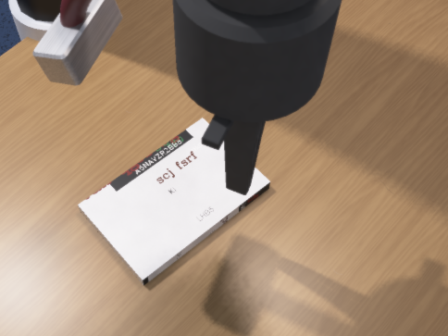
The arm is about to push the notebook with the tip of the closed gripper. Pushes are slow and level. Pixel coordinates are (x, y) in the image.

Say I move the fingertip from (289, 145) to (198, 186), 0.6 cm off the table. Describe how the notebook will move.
It slides along with almost no turn.

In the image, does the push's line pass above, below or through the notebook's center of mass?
Through it

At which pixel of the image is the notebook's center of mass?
(174, 196)

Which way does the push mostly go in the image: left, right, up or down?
left
